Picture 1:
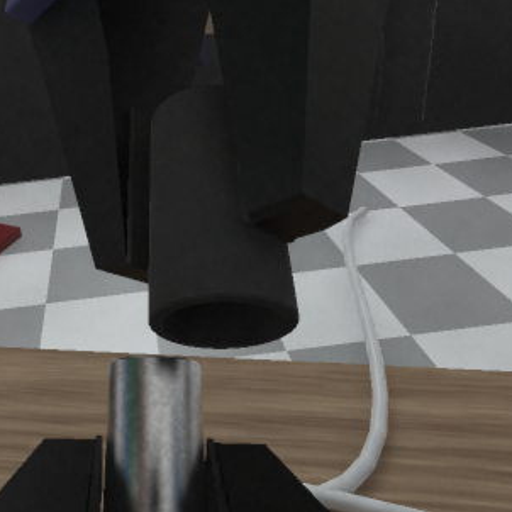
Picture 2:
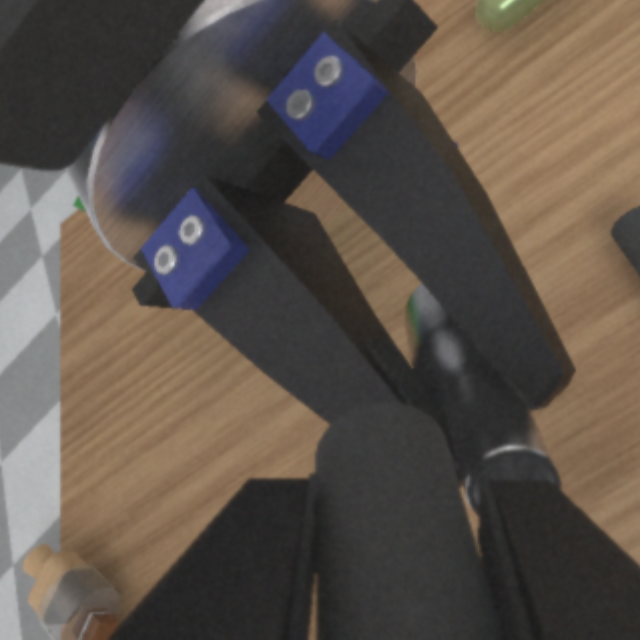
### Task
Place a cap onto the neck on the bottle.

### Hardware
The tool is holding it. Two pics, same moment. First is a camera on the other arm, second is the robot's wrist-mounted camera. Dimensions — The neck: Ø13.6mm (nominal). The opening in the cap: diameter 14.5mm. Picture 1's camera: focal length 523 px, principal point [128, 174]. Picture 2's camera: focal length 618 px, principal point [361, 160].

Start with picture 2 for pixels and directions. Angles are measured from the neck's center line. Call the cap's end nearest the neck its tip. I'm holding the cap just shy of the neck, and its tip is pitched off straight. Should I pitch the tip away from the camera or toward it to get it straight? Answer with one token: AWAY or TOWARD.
AWAY
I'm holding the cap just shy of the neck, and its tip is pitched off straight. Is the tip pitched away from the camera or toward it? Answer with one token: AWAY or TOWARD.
TOWARD
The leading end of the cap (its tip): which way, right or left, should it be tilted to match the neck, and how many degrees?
Right, 2°
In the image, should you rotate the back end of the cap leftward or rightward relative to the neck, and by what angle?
Leftward, 2°
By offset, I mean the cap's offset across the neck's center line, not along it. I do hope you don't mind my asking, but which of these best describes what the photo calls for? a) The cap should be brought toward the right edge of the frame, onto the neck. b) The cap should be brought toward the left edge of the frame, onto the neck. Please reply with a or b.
a
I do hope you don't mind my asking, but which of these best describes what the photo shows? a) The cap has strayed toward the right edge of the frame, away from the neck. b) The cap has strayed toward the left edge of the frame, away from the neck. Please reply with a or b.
b
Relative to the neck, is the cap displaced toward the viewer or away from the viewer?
Toward the viewer
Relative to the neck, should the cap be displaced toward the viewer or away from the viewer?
Away from the viewer
